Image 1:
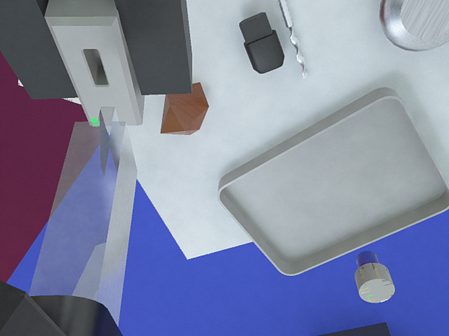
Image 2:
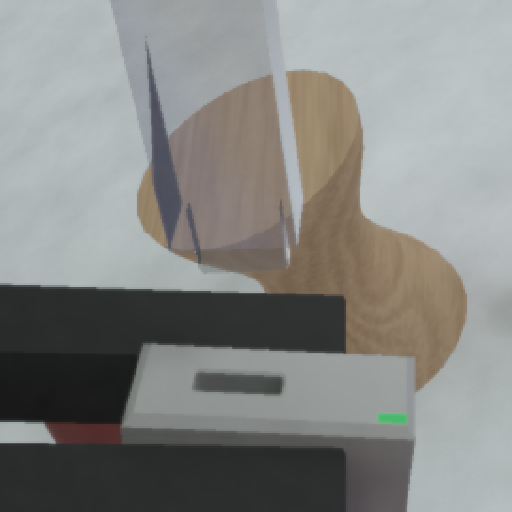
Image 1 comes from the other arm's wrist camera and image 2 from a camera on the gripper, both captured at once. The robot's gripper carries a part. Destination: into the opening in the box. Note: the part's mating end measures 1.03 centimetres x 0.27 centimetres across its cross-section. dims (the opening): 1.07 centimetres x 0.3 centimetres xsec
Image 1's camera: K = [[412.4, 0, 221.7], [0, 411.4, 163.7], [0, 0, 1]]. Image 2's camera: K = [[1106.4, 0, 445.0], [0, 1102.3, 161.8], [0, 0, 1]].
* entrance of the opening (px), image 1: [96, 69]
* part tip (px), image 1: [112, 124]
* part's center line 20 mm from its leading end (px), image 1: [96, 212]
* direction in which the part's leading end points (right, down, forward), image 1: [-0.03, -0.78, 0.62]
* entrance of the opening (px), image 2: [238, 381]
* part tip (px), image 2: [245, 264]
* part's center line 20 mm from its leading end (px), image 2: [219, 122]
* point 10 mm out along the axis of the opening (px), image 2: [237, 321]
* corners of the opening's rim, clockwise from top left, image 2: [195, 370], [284, 374], [281, 393], [191, 388]
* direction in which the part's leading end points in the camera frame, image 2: [0.03, 0.81, 0.59]
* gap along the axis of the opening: 14 mm
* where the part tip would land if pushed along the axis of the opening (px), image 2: [245, 352]
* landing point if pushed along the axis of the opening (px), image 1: [119, 69]
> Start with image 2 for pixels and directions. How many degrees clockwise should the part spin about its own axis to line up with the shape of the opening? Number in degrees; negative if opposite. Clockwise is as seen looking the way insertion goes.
0
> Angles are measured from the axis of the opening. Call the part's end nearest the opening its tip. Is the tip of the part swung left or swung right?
It's swung right.
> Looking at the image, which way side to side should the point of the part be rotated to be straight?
Left
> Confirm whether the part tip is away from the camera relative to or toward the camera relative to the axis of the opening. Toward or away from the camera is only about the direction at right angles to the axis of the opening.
away
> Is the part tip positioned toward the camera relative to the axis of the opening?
no
